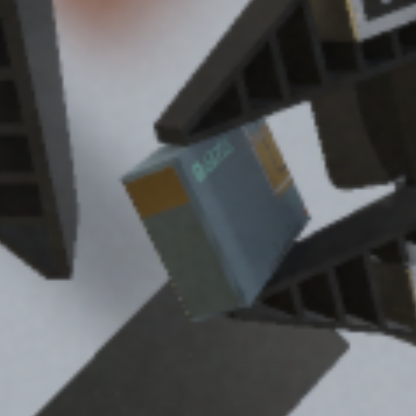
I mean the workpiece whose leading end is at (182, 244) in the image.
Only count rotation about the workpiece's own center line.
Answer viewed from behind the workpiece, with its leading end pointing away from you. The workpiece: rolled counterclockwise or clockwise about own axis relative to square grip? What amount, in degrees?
11.0° clockwise
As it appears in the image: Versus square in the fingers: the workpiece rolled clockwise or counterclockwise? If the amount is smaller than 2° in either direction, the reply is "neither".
Counterclockwise
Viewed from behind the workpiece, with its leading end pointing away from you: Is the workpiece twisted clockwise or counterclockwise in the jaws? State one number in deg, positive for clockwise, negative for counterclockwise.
11.0
